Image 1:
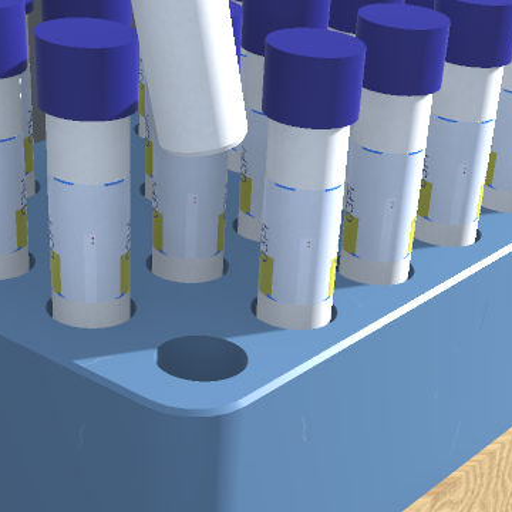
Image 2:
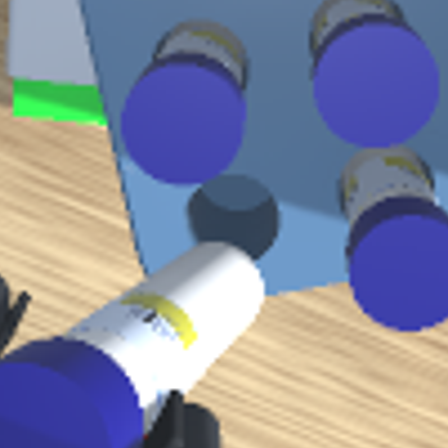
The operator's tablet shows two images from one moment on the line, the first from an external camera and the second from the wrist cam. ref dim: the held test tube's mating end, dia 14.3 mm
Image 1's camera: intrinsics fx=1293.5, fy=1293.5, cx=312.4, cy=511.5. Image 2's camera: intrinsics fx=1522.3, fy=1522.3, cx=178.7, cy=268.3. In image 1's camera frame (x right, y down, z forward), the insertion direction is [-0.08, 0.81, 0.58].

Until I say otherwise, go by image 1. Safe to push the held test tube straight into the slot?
Not yet. Tilt the held test tube's back end 12° to the right, pivoting on its leading end. Then guide it straight in.

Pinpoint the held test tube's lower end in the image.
[204, 141]

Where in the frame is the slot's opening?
[201, 357]

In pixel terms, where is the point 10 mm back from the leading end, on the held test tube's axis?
[193, 78]

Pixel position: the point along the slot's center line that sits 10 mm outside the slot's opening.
[203, 307]

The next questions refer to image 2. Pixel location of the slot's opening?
[232, 220]

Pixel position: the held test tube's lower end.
[216, 288]

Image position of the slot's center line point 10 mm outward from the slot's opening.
[230, 235]

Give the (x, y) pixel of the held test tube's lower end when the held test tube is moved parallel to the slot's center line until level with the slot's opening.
[225, 221]

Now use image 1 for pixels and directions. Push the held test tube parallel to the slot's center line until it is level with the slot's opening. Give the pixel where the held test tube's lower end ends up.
[196, 359]

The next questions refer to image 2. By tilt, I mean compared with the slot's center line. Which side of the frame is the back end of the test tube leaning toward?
Left

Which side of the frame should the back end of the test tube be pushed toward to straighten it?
Right
